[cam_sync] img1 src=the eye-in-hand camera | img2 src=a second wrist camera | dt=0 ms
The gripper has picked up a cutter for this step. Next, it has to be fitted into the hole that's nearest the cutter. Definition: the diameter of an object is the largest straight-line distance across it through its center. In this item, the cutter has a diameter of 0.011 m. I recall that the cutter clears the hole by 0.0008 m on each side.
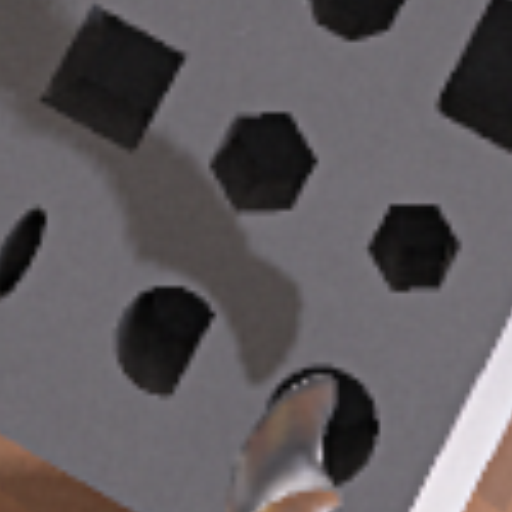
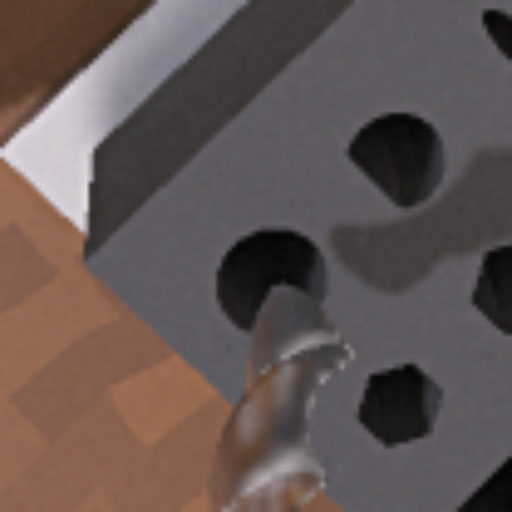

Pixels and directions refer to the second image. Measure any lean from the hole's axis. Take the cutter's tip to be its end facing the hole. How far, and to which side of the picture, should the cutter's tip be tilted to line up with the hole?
8.7° to the left
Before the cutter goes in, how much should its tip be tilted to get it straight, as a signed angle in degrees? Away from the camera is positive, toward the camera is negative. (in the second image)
-4.7°
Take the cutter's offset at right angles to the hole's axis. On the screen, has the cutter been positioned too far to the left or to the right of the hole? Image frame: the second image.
It has been positioned too far to the right.
